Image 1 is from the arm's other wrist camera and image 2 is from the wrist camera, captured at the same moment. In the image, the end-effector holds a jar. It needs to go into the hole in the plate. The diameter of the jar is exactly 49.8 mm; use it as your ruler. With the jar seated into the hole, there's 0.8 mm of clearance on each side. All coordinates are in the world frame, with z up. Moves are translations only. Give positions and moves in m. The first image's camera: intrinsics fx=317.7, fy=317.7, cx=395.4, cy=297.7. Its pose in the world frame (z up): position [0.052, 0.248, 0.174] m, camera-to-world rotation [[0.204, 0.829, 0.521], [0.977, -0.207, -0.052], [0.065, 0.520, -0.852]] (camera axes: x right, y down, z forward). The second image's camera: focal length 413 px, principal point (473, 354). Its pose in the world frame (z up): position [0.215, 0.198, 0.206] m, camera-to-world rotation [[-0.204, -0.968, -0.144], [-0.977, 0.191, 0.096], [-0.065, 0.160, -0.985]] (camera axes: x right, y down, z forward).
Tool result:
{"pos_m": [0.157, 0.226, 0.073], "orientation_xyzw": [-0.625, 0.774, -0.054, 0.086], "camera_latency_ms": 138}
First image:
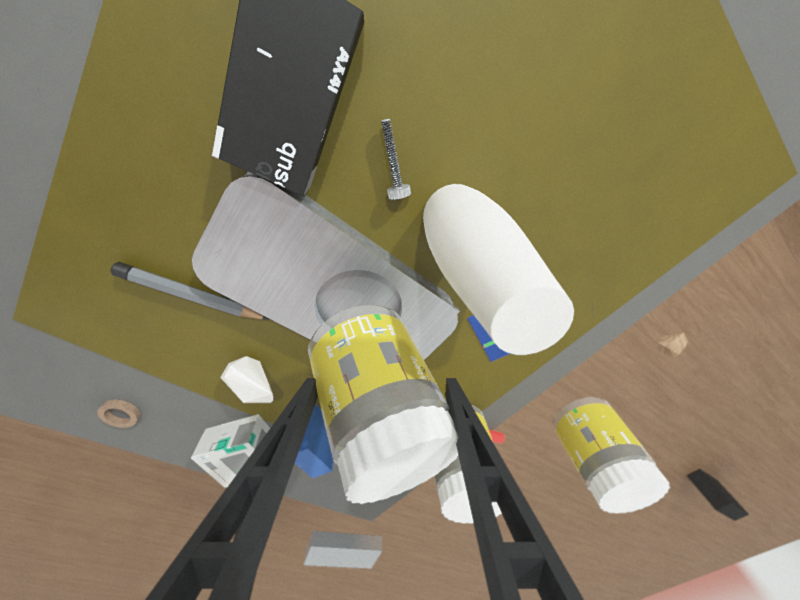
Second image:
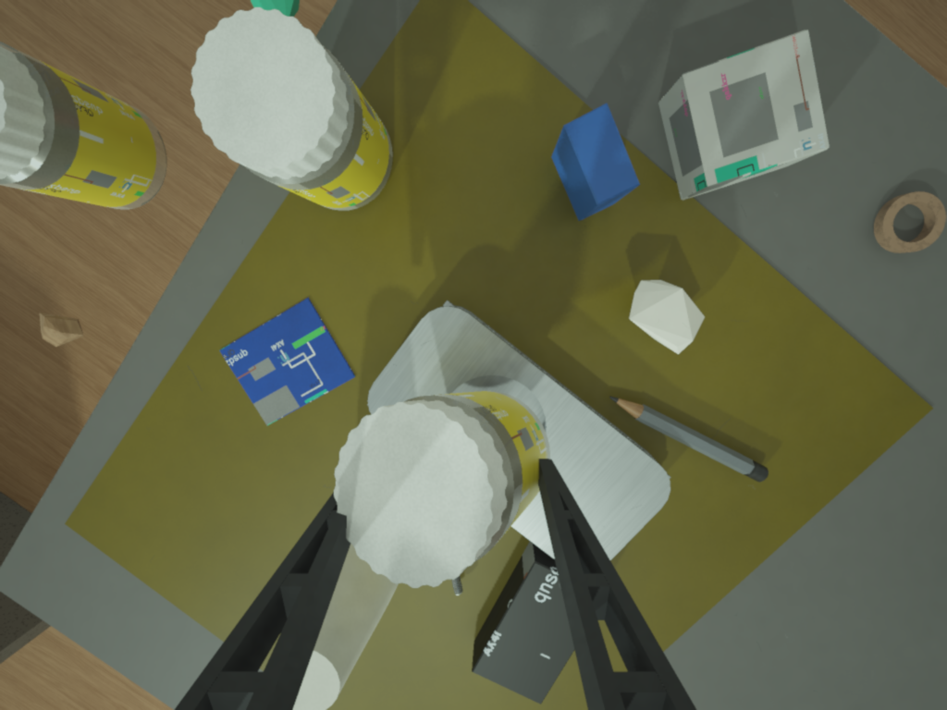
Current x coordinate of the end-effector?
0.157 m
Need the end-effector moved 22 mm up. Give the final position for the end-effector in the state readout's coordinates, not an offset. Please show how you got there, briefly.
Now at [0.157, 0.226, 0.073]
Move by [0.000, 0.000, 0.022]
x: 0.157 + 0.000 = 0.157
y: 0.226 + 0.000 = 0.226
z: 0.073 + 0.022 = 0.095
So: [0.157, 0.226, 0.095]
